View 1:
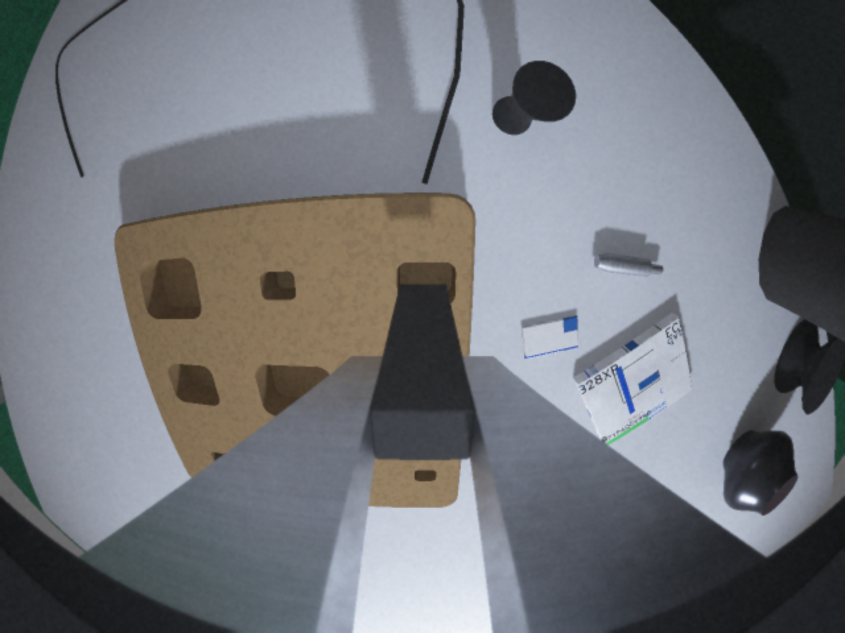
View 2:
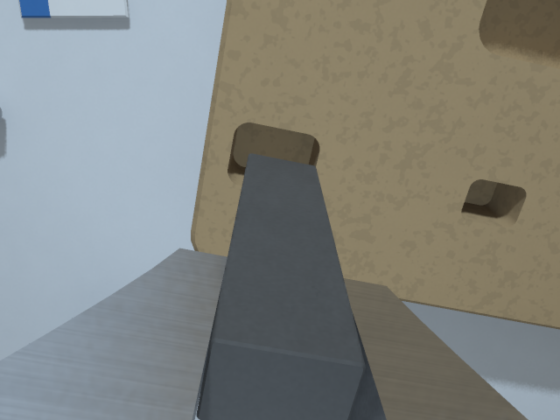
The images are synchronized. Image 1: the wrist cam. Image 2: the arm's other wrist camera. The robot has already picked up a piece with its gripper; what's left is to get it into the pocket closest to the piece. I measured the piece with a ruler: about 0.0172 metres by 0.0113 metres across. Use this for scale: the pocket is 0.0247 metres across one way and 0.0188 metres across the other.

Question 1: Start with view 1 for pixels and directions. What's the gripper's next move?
It's lined up and straight, so slide it straight in.
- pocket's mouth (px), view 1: x=426, y=284
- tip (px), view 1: x=423, y=298
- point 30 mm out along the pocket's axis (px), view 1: x=427, y=307
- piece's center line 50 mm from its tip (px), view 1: x=422, y=363
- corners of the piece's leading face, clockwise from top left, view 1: x=399, y=283, x=446, y=283, x=445, y=312, x=400, y=312
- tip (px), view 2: x=278, y=180
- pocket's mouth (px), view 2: x=273, y=160
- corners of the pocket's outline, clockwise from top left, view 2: x=236, y=119, x=323, y=137, x=308, y=199, x=225, y=182
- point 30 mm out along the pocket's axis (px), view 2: x=272, y=195
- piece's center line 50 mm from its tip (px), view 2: x=278, y=276
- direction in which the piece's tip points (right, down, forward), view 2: [0.00, -0.36, 0.93]
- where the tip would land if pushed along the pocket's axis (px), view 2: x=278, y=160
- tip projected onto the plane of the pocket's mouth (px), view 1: x=422, y=284
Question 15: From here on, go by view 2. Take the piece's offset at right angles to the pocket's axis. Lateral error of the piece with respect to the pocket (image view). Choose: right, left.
Right
